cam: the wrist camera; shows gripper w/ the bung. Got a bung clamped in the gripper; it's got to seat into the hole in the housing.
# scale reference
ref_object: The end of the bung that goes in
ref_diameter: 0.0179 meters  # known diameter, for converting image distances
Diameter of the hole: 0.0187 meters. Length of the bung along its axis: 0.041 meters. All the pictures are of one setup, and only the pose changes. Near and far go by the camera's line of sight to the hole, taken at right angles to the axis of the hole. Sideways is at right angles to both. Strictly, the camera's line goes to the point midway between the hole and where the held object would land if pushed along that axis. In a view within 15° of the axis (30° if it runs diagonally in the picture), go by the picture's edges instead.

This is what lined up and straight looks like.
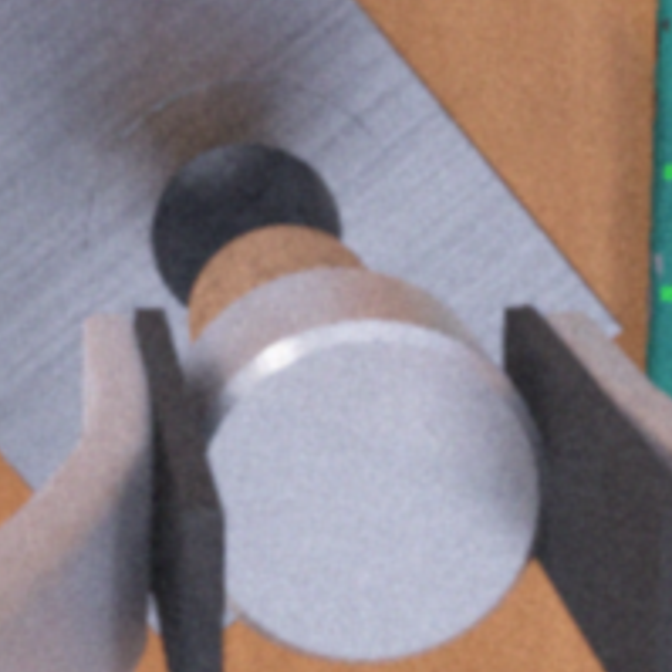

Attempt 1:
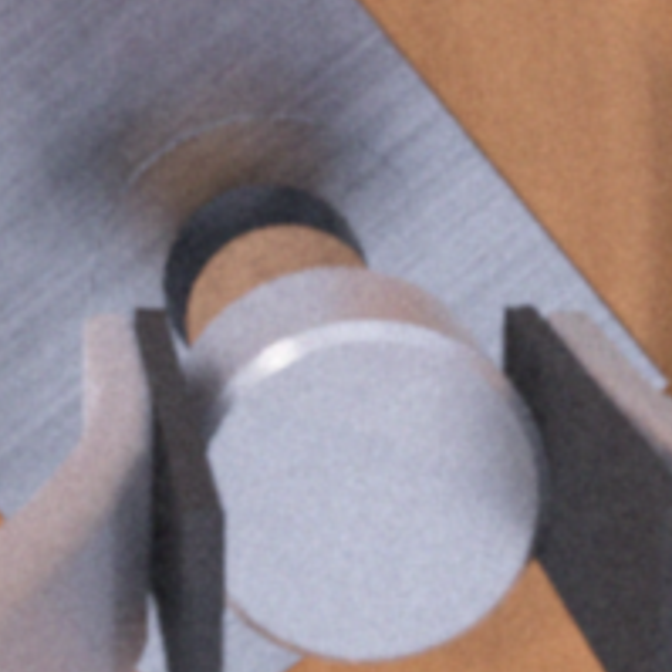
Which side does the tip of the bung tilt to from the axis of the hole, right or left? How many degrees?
Right, 0.3 degrees
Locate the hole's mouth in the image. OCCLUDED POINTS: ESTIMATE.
(265, 284)

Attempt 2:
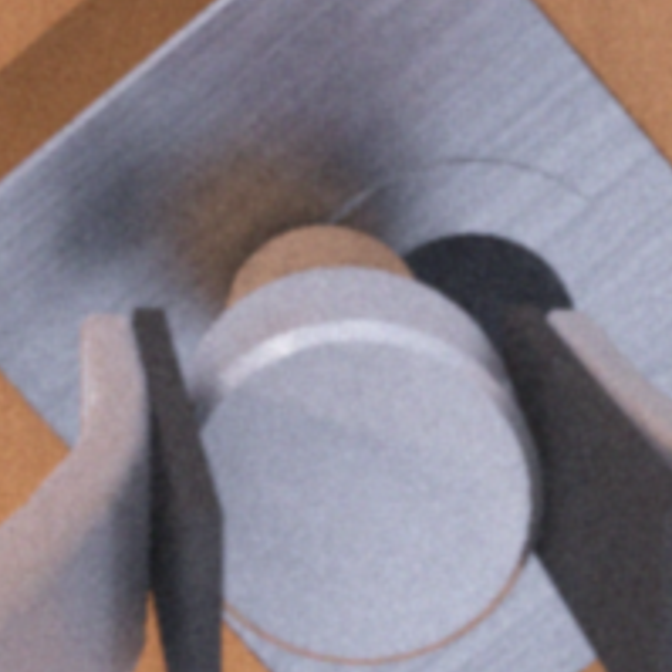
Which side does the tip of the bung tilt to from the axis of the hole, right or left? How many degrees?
Right, 5.0 degrees
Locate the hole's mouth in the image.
(468, 336)

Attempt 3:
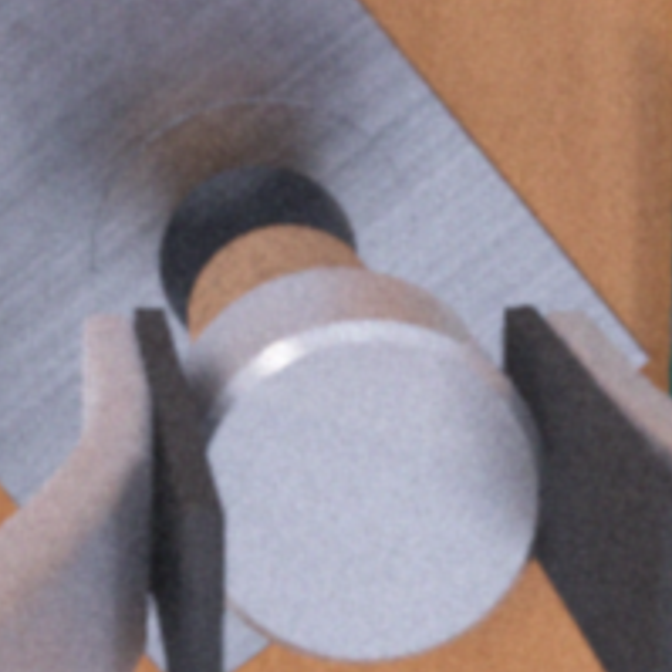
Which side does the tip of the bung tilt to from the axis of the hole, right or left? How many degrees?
Right, 0.1 degrees
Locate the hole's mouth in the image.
(258, 262)

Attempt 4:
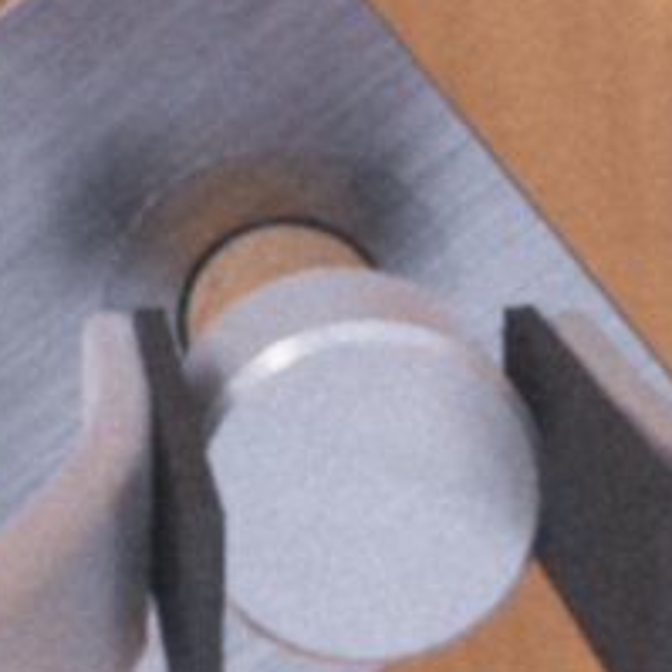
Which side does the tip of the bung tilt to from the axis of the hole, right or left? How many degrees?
0.0 degrees
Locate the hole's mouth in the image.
(284, 320)

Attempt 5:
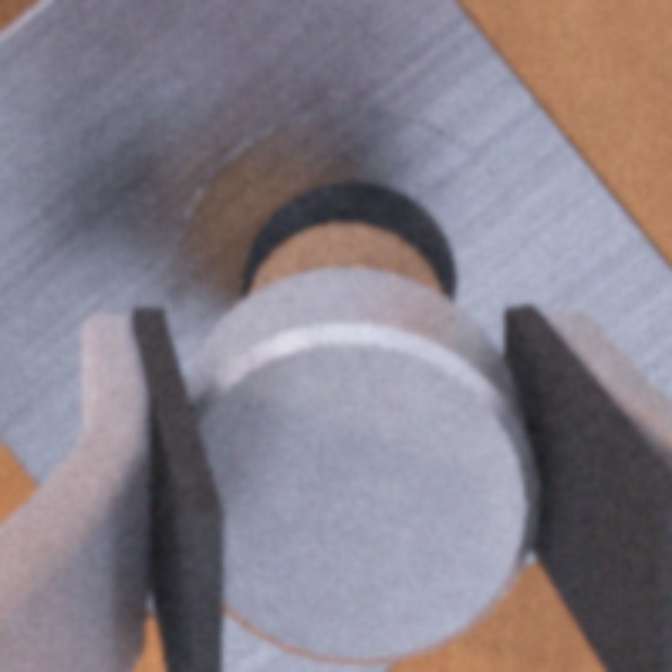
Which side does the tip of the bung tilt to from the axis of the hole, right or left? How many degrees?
Right, 8.0 degrees
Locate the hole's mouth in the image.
(349, 285)
